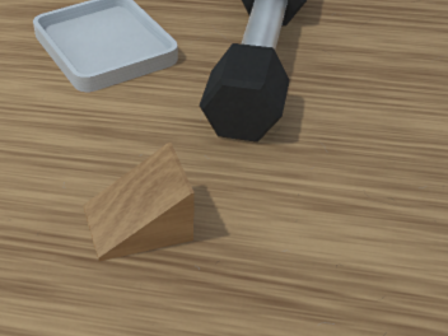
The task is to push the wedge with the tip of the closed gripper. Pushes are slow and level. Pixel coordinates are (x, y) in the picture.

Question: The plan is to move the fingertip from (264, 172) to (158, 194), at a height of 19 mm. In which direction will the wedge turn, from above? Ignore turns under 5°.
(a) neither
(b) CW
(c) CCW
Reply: a
